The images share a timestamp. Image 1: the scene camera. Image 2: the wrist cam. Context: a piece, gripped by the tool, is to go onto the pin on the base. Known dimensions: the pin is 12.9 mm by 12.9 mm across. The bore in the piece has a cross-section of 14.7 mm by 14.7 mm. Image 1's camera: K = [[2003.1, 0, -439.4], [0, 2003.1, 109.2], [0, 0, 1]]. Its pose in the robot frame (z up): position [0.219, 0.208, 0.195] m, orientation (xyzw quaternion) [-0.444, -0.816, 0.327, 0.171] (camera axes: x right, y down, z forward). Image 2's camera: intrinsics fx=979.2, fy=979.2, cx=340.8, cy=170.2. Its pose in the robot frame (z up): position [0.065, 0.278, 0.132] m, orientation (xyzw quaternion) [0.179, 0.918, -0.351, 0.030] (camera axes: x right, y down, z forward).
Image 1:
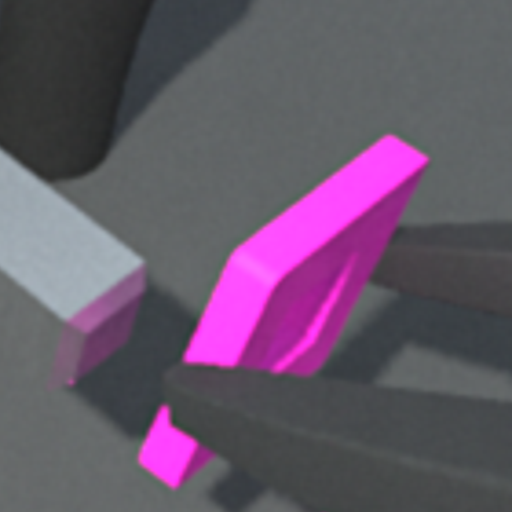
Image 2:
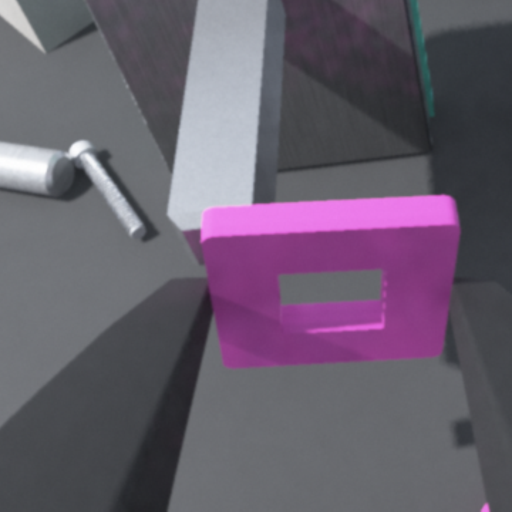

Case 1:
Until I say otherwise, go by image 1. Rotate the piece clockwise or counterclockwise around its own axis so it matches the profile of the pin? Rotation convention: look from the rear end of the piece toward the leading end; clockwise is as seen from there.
counterclockwise

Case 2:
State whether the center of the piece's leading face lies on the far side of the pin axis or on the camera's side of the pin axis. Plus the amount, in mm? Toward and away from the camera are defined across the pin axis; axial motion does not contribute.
10 mm to the far side

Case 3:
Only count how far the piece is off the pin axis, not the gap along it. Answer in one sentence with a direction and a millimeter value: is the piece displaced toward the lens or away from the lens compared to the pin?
It is displaced 10 mm away from the lens.

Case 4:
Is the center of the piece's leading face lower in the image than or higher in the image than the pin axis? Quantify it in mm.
14 mm higher

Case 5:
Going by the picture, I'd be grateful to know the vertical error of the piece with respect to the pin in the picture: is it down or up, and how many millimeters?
Up, 14 mm

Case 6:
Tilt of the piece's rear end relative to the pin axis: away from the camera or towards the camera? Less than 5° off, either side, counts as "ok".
ok

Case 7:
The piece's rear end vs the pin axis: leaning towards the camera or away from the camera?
away

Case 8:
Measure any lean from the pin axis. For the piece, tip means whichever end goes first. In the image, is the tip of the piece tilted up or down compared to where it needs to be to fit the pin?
down

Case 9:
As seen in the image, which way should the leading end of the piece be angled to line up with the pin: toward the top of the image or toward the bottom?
top

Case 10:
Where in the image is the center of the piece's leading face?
[263, 299]

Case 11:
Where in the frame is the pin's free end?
[107, 337]

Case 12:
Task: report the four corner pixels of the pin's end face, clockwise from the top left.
[86, 333], [143, 290], [127, 341], [71, 383]

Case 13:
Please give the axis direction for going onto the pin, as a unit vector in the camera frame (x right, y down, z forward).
[-0.62, -0.56, 0.54]

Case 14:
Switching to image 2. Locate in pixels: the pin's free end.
[220, 245]

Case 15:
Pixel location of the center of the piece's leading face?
[330, 273]

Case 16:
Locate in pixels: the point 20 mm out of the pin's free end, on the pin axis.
[208, 363]

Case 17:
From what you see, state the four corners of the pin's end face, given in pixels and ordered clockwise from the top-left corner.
[181, 230], [242, 223], [257, 259], [199, 265]

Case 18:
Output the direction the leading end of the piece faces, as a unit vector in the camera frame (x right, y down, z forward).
[-0.06, -0.75, 0.66]

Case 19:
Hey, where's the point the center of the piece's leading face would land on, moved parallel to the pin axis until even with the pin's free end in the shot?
[330, 230]

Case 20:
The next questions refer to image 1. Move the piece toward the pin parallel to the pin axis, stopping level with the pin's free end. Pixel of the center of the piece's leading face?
[208, 257]
